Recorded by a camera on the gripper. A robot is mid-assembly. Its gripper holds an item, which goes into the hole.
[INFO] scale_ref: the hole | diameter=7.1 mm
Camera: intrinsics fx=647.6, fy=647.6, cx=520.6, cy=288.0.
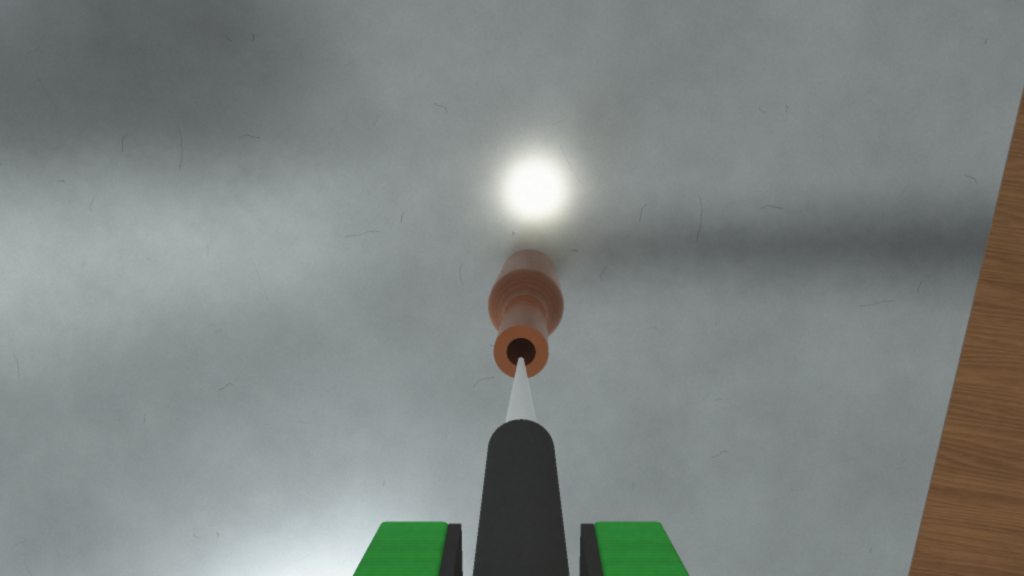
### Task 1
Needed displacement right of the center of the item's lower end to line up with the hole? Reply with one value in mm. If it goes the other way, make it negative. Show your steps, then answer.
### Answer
Leading end at (521, 360), hole at (521, 352)
Gap along the axis ≈ 6.8 mm
Pushed straight in, it lands at (521, 352)
Its miss has a component of 0.6 px right
Scale that way ≈ 4.15 px/mm
Offset = 0.6 / 4.15 = 0.1 mm
Final answer: -0.1
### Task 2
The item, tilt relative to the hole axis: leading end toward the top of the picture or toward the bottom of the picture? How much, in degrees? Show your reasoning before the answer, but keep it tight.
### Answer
Leading end at (521, 360)
50 mm back along its center line: (521, 454)
If it were straight, that would be at (513, 440)
The difference has a component of 13.6 px toward the bottom of the picture
At about 6.18 px/mm, that's 13.6 / 6.18 = 2.2 mm
Its rear end leans asin(2.2 / 50) = 3° that way, so its leading end points toward the top of the picture
Final answer: 3° up
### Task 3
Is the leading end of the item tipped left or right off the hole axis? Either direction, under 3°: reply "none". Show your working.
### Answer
Leading end at (521, 360)
50 mm back along its center line: (521, 454)
If it were straight, that would be at (513, 440)
The difference has a component of 7.9 px right
At about 6.46 px/mm, that's 7.9 / 6.46 = 1.2 mm
Its rear end leans asin(1.2 / 50) = 1° that way, so its leading end points left
Final answer: none
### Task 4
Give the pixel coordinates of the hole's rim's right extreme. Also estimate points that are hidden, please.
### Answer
(535, 352)
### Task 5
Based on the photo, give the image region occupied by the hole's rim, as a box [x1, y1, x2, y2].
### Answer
[506, 337, 535, 366]
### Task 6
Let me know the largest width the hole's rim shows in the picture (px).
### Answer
29
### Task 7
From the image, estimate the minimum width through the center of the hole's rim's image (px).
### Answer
28
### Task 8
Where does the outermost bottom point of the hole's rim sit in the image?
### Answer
(521, 366)
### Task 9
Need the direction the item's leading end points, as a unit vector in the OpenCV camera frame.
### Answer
[0.00, -0.18, 0.98]
